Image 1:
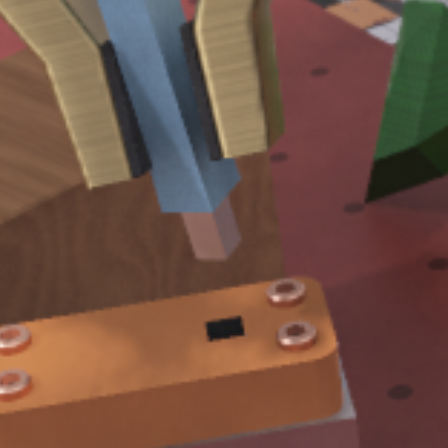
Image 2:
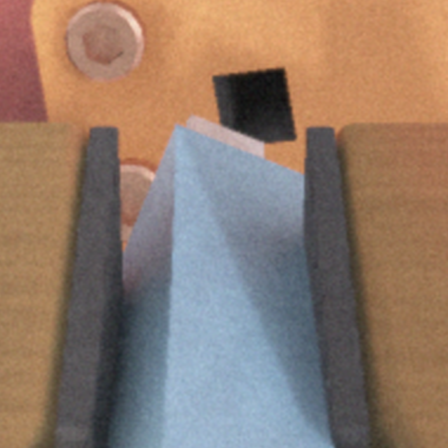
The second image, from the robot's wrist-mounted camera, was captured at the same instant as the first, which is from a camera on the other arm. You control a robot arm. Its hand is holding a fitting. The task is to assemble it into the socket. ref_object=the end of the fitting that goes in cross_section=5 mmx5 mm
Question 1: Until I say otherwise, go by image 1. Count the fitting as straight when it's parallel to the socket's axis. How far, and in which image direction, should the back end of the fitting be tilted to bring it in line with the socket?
8° to the right
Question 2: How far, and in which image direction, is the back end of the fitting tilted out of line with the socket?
8° to the left
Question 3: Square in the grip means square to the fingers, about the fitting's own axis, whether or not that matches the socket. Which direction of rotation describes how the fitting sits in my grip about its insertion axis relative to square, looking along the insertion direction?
Clockwise
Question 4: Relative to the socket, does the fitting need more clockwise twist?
No.
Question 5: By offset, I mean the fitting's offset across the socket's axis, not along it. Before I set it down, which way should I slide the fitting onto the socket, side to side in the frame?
Left
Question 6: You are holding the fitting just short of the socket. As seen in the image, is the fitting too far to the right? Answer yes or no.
Yes
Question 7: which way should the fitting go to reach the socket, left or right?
left
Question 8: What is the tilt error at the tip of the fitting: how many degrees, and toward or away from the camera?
2° toward the camera
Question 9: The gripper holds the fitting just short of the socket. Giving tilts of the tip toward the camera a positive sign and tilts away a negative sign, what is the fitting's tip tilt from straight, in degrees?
+2°
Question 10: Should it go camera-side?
No.
